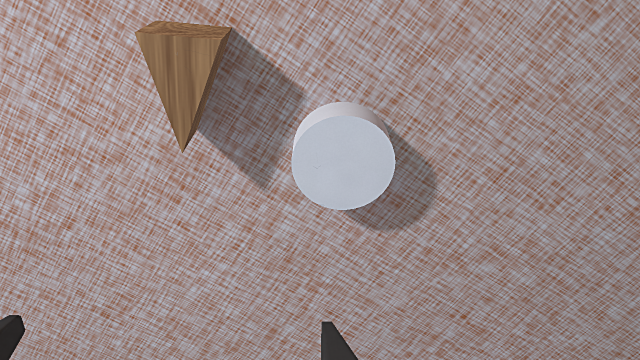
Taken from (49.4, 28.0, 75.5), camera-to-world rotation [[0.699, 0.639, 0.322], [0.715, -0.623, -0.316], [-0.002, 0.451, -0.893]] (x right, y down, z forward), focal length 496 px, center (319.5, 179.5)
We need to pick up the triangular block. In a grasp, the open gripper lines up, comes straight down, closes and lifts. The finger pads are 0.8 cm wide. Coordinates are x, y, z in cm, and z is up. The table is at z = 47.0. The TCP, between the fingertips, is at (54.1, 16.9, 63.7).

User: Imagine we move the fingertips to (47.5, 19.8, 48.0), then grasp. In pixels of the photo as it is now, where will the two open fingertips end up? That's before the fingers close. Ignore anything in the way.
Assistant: (98, 18) and (273, 22)

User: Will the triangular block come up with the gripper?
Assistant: Yes.

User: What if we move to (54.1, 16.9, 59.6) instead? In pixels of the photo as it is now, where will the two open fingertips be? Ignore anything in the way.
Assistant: (80, 246) and (321, 251)

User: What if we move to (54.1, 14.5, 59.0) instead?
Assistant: (54, 272) and (279, 276)

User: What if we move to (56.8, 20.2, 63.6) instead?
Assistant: (159, 313) and (457, 319)
